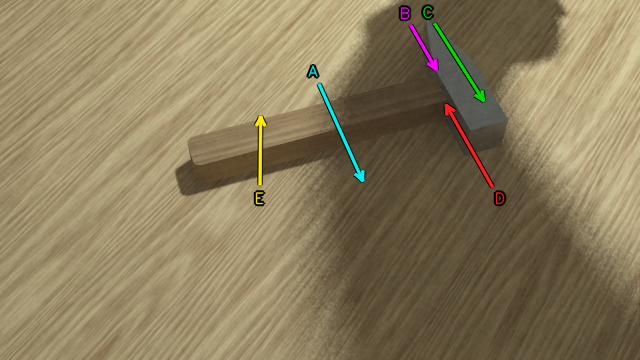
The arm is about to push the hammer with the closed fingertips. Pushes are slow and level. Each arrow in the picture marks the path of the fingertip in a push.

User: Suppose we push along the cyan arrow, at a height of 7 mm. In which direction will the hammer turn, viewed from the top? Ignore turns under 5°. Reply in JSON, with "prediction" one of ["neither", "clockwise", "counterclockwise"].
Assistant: {"prediction": "counterclockwise"}

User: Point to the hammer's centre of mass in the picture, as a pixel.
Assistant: [445, 96]
